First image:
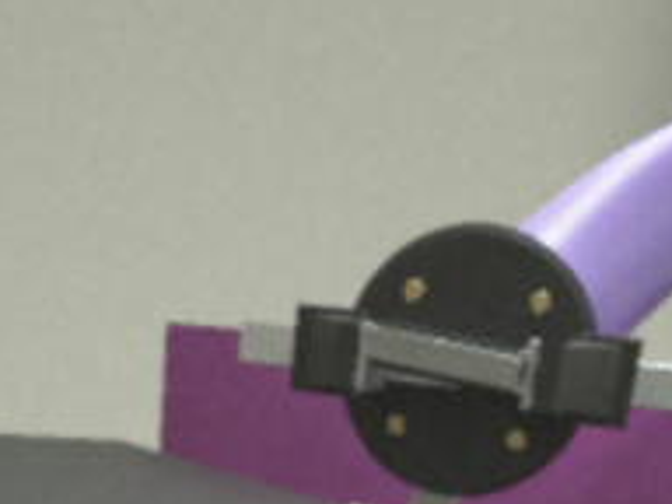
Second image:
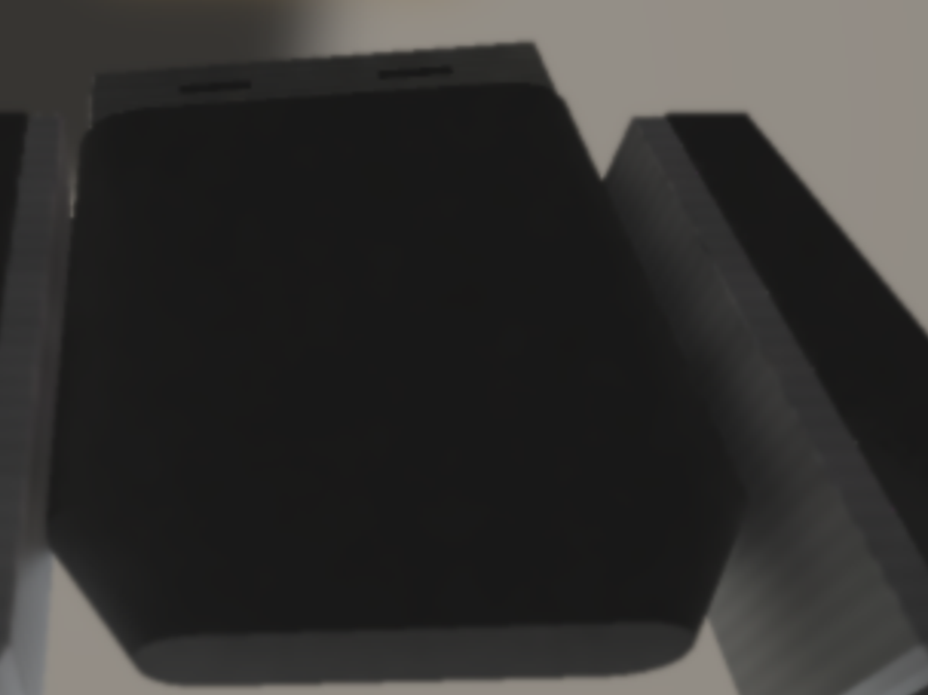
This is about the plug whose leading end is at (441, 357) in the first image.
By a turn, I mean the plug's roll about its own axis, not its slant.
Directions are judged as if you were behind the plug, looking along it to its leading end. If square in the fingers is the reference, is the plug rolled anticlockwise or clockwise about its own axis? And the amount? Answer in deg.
Anticlockwise, 5.9 degrees

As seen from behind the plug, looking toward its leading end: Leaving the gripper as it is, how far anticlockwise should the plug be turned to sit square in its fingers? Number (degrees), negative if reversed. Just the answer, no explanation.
-5.9

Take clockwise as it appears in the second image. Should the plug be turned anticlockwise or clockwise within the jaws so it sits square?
Clockwise
